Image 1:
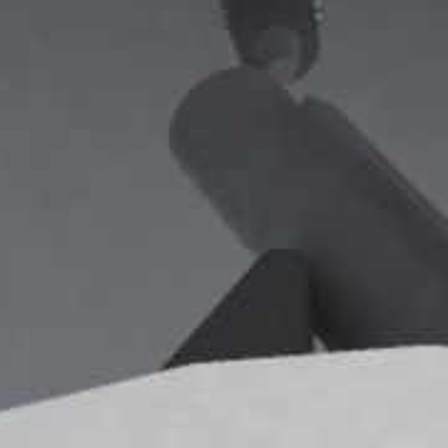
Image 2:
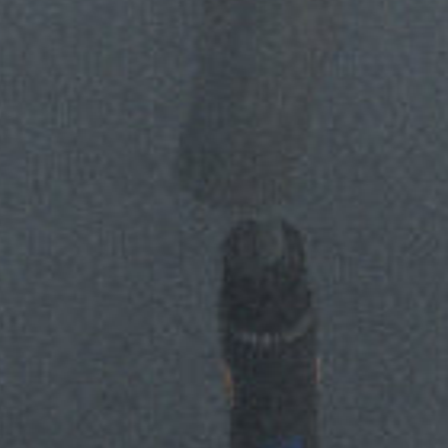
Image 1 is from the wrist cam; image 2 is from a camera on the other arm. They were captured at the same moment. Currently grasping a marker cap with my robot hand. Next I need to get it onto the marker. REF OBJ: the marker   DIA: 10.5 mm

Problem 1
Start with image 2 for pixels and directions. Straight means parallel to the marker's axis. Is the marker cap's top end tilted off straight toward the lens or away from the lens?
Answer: Away from the lens, 17 degrees.
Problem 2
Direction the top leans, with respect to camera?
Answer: Away from the camera.
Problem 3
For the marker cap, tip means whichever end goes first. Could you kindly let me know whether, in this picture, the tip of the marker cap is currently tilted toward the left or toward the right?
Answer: The tip is tilted toward the left.
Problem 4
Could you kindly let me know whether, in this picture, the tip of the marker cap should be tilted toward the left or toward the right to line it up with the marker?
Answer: The tip should be tilted toward the right.
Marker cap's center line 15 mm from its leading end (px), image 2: [262, 65]
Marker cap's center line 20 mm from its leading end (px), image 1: [315, 222]
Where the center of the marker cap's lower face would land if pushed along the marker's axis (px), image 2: [237, 252]
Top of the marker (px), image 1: [283, 70]
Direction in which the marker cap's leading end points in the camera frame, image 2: [-0.28, 0.80, 0.53]
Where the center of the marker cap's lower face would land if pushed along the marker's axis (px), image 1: [222, 74]
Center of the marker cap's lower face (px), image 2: [231, 180]
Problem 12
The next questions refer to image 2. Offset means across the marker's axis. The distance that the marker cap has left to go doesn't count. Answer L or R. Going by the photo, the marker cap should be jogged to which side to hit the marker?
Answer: R
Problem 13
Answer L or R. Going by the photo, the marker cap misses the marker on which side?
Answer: L
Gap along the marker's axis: 13 mm
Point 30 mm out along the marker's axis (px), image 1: [306, 195]
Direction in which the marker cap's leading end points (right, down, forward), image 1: [-0.50, -0.45, 0.74]
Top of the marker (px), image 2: [260, 209]
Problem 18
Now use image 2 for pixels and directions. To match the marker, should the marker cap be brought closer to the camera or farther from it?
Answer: Farther
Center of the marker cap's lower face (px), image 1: [227, 122]
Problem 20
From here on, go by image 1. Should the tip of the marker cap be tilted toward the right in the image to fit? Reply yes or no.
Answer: yes
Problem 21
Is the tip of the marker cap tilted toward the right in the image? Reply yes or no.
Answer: no
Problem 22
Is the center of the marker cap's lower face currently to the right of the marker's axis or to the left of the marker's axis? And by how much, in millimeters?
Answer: 7 mm left
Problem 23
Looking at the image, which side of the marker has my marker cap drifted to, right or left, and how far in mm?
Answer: Left, 7 mm
